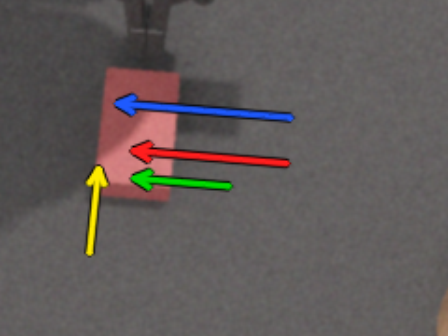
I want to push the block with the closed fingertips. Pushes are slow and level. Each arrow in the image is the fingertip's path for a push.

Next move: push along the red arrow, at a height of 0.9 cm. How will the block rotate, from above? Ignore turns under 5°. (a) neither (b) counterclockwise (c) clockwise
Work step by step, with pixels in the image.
The push goes from [286, 163] to [134, 150].
In the image, it goes mostly left.
The center of mass is at [137, 134].
The push's line passes below the center of mass.
Pushing left, below the center of mass, turns it clockwise.
Answer: c
